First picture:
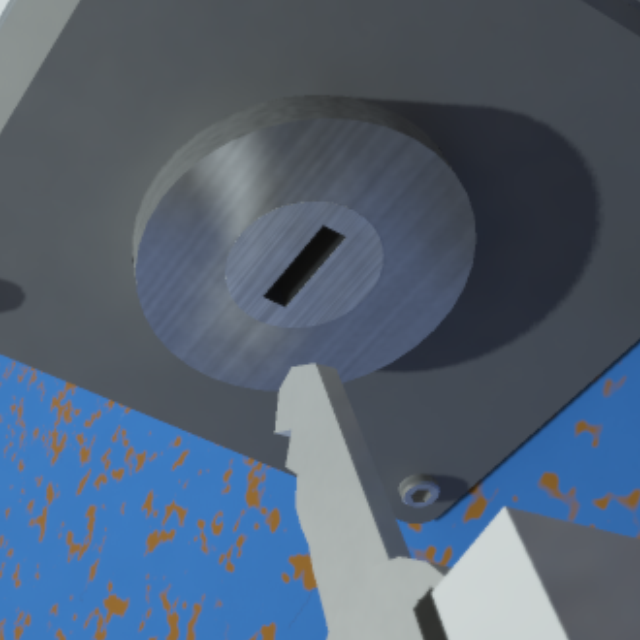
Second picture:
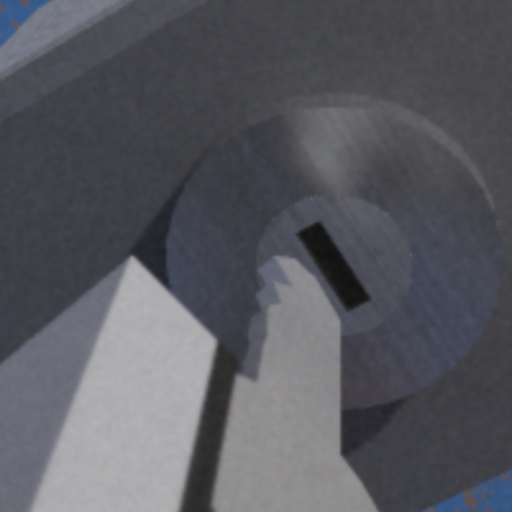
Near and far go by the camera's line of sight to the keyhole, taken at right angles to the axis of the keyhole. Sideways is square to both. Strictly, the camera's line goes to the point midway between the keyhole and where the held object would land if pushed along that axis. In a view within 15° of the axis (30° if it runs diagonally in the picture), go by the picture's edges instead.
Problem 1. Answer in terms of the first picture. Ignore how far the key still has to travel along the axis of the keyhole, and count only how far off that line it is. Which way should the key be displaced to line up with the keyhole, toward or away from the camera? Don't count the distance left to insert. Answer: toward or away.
toward
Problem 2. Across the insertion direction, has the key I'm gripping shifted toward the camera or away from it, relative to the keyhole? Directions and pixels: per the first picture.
It has shifted away from the camera.
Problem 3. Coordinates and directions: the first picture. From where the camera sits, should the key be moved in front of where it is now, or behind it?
in front
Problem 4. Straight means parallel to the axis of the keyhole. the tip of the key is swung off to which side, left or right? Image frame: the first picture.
left
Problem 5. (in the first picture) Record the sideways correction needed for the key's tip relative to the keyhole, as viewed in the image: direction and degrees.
Right, 2°
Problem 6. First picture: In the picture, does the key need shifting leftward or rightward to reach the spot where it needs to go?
It needs shifting rightward.
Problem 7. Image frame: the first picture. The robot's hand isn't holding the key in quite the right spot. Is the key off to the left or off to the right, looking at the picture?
It's off to the left.
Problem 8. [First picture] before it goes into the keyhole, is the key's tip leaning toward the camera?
no
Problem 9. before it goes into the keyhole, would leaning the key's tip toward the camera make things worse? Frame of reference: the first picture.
no
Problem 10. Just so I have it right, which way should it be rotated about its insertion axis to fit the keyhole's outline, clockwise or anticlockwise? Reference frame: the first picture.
Clockwise
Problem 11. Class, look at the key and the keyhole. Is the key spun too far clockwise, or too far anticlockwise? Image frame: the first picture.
anticlockwise
